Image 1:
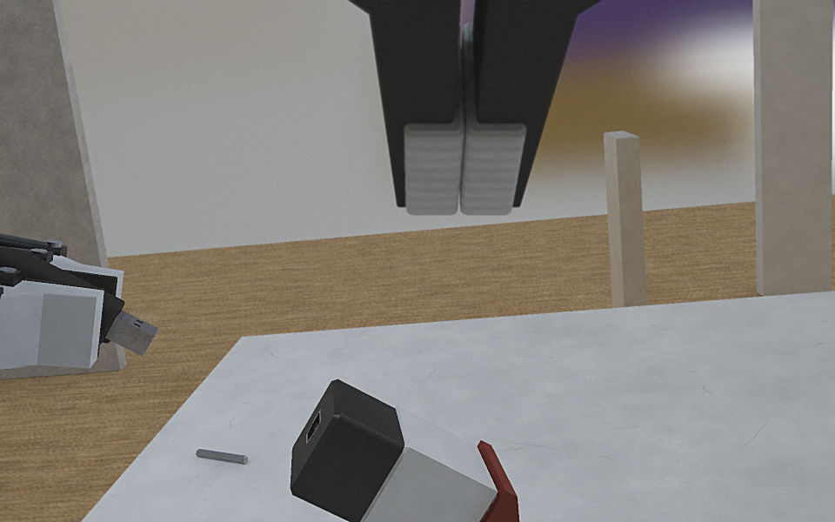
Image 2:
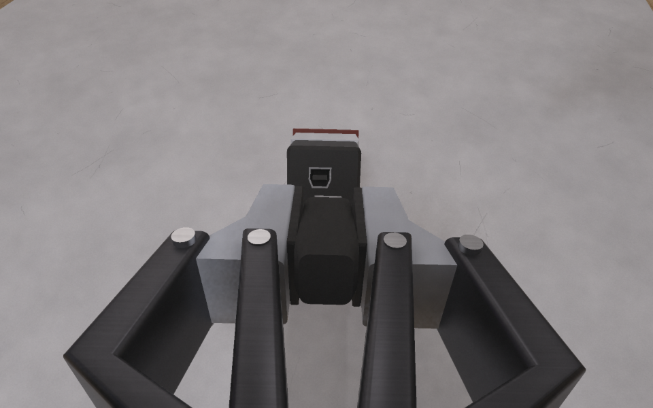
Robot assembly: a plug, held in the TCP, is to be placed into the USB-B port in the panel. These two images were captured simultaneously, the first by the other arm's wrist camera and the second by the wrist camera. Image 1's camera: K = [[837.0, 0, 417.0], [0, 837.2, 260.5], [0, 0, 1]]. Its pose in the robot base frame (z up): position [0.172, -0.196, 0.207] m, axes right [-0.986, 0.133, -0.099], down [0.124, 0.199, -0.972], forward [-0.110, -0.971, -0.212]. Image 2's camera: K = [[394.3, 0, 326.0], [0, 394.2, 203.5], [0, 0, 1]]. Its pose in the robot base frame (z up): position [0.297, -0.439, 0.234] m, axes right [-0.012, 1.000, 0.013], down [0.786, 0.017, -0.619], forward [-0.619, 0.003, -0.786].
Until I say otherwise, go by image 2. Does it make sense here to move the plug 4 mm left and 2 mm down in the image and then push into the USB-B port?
Yes. It's already straight, so go ahead.
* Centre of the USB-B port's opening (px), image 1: (313, 427)
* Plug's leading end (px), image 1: (150, 343)
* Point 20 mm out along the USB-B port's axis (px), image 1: (255, 398)
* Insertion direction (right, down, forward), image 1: [0.85, 0.48, 0.21]
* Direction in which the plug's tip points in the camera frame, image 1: [0.85, 0.48, 0.21]
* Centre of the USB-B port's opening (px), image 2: (319, 177)
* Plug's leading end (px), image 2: (327, 207)
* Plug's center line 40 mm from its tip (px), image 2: (326, 261)
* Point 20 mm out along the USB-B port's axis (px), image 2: (318, 188)
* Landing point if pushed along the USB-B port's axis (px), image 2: (328, 172)
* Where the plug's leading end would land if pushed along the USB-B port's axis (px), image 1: (317, 425)
